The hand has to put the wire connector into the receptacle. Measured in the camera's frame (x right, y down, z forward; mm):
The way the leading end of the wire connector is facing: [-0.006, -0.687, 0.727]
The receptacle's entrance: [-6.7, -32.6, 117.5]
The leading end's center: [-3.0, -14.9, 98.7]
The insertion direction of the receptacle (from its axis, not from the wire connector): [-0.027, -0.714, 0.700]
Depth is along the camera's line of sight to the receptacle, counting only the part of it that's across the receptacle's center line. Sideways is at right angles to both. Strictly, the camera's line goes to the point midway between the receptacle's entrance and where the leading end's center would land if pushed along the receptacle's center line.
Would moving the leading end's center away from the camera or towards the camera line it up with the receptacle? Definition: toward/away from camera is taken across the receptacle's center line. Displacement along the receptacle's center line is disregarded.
Away
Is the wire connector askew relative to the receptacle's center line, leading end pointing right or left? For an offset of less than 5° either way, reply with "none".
none
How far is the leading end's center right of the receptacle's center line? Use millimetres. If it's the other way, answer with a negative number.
3.0
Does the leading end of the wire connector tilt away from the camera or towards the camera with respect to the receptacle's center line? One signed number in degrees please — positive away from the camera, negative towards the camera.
2
